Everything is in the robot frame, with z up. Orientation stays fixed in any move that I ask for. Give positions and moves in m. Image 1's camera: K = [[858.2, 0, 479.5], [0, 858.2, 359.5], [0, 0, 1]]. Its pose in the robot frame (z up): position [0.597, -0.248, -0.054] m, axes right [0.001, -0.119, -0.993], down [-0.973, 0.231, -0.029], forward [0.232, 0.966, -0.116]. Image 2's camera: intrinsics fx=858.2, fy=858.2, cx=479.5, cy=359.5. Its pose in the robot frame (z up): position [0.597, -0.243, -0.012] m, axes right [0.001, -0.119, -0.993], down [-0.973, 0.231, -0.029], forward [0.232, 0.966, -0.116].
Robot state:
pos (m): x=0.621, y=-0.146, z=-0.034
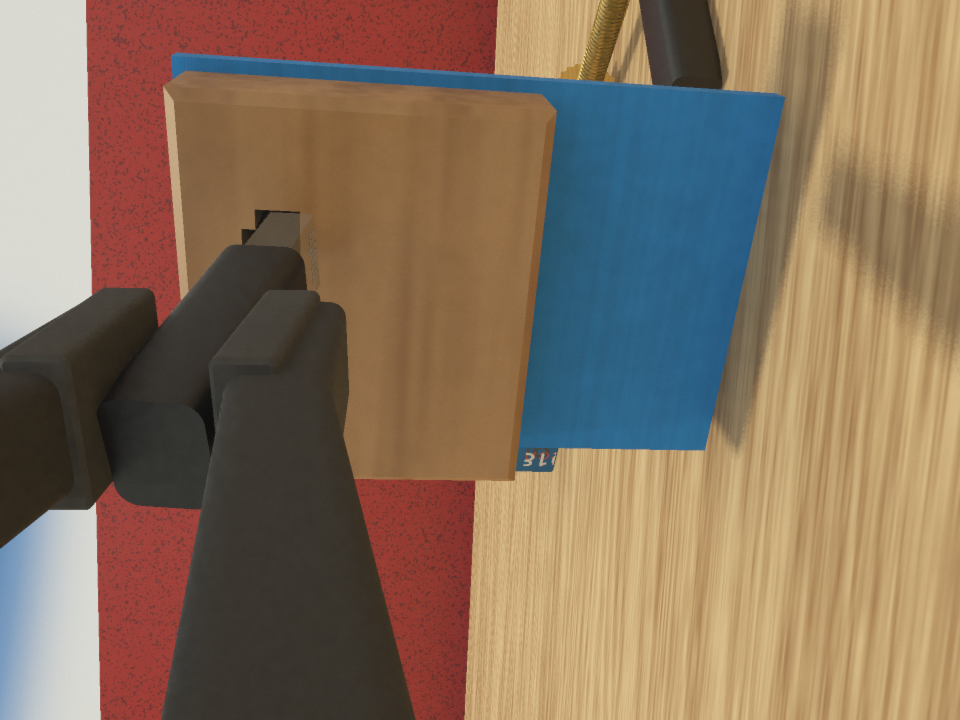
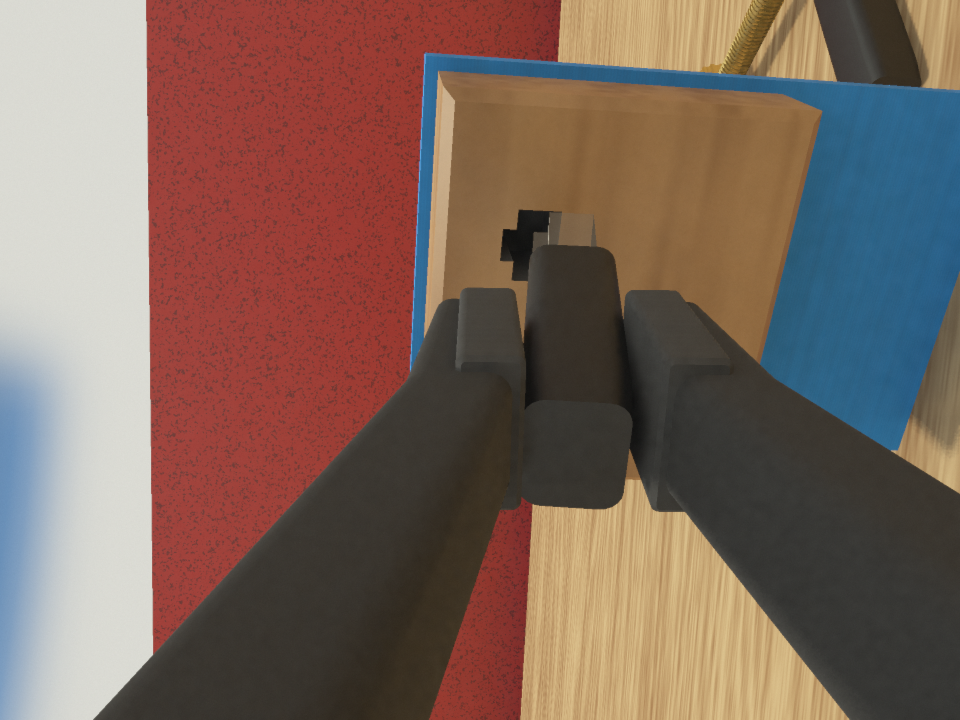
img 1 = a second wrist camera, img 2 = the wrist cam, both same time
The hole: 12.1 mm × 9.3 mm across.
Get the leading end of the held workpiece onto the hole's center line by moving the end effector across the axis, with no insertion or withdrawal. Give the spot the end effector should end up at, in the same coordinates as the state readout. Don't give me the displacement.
x=0.619, y=-0.144, z=-0.030

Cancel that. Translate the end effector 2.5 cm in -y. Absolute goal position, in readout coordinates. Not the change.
x=0.621, y=-0.171, z=-0.034
